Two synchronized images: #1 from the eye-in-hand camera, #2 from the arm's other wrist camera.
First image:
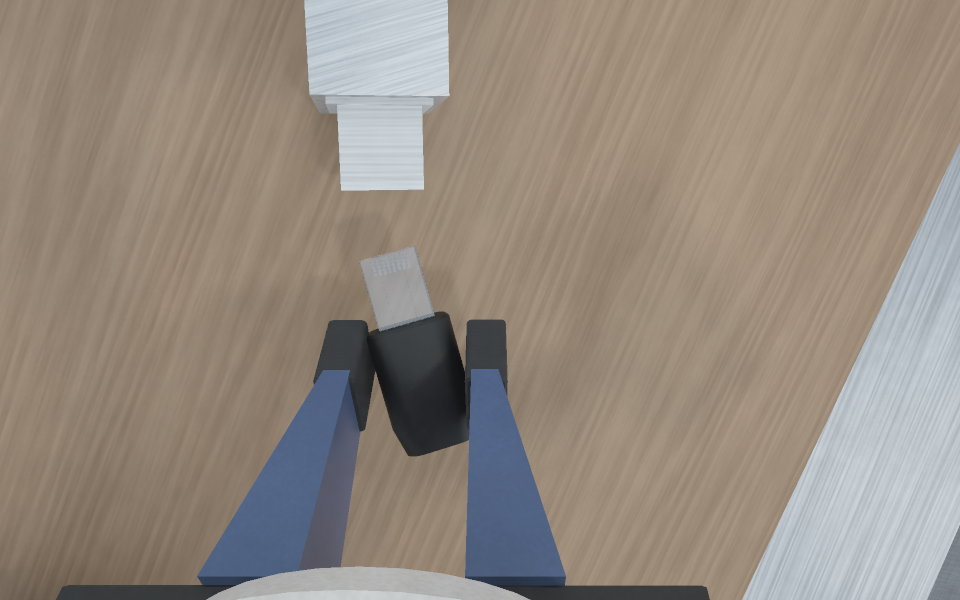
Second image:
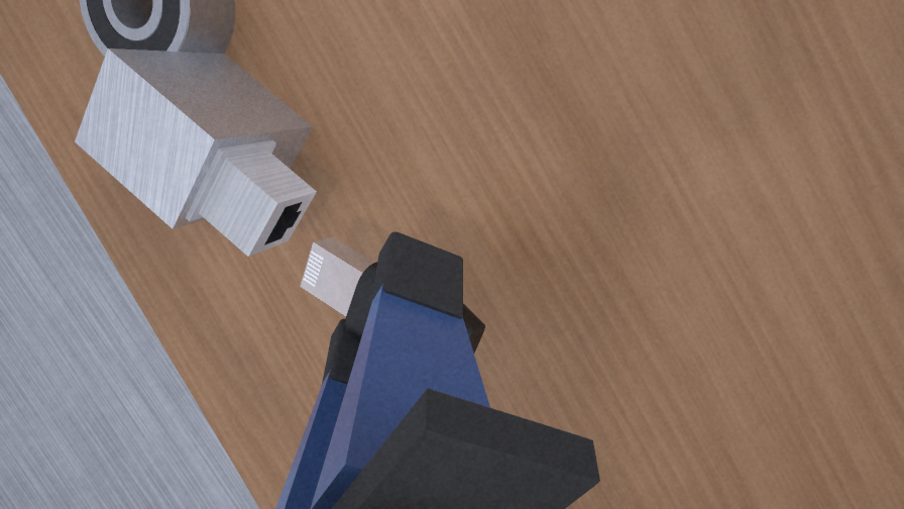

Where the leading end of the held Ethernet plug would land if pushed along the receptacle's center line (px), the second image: (274, 225)

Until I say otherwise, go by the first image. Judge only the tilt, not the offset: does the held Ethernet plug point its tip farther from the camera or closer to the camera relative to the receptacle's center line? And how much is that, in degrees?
Farther, 6 degrees

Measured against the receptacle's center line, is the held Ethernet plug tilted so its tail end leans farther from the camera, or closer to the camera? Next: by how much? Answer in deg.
Closer, 6 degrees

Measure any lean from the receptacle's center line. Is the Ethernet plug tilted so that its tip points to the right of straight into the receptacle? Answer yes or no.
no

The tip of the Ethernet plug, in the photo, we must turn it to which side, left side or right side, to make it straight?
right
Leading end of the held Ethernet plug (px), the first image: (387, 253)

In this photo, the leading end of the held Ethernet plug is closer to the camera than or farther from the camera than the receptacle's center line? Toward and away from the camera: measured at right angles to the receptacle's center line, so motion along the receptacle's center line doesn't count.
Closer

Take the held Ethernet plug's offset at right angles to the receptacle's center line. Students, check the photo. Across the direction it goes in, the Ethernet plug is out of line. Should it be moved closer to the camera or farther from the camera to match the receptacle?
Farther
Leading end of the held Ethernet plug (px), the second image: (315, 261)
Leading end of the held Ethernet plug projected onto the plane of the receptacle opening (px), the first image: (384, 189)
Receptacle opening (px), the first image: (381, 189)
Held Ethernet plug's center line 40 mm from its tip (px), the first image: (438, 435)
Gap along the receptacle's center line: 12.9 mm
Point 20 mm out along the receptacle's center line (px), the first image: (384, 284)
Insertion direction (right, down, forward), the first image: [-0.01, -0.98, -0.19]
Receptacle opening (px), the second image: (283, 223)

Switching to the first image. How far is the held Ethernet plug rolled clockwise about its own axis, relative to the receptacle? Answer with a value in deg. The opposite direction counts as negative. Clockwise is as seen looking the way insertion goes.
-1
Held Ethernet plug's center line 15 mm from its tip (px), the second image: (366, 293)
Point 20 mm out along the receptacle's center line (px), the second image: (346, 277)
